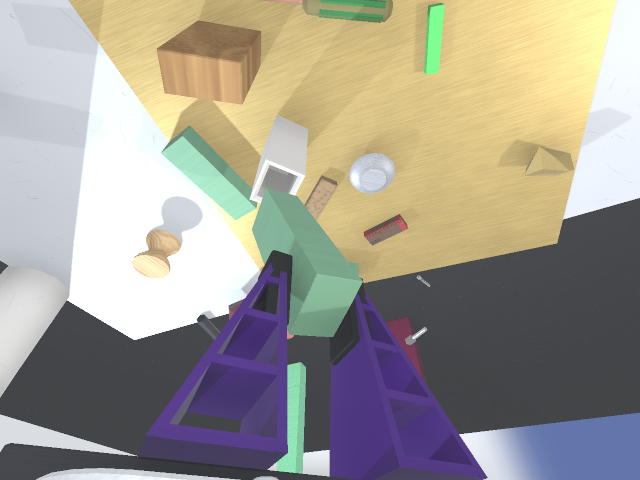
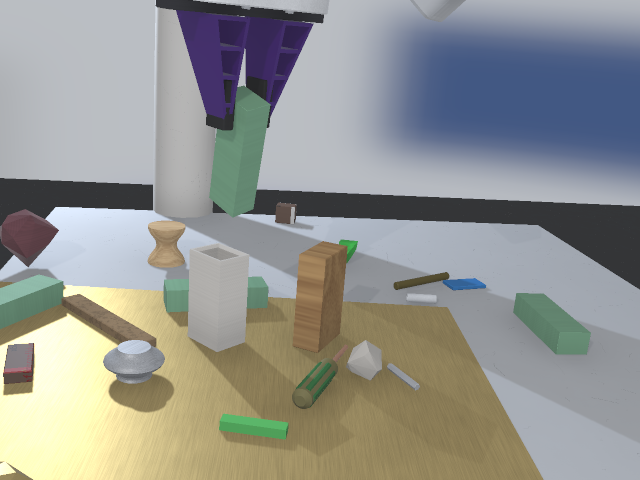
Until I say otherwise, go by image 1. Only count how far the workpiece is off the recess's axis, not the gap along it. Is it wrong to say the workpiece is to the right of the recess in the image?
No
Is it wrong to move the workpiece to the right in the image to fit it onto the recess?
Yes
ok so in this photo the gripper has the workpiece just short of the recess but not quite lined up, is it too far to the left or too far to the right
too far to the right
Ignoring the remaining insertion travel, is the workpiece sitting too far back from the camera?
No.
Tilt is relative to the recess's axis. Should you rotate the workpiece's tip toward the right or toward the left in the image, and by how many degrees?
Toward the right, 16°
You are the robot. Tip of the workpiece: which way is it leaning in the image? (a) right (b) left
b
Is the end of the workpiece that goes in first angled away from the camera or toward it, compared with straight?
away
